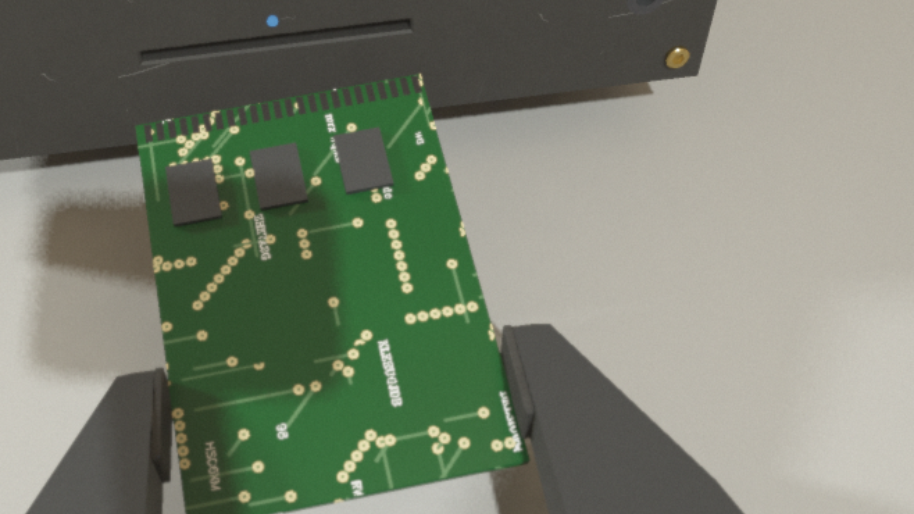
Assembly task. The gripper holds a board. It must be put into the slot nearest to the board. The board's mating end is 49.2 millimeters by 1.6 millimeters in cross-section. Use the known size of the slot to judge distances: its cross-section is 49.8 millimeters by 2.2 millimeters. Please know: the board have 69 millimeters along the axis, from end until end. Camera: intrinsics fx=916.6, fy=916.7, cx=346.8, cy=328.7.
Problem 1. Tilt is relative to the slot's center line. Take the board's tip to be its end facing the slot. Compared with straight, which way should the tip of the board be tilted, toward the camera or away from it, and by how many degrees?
Away from the camera, 16°
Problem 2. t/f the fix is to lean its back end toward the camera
true
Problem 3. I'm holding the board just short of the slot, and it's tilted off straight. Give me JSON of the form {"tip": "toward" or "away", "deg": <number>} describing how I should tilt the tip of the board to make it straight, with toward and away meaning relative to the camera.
{"tip": "away", "deg": 16}
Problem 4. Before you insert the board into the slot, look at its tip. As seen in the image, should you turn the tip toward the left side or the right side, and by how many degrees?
The right side, 6 degrees
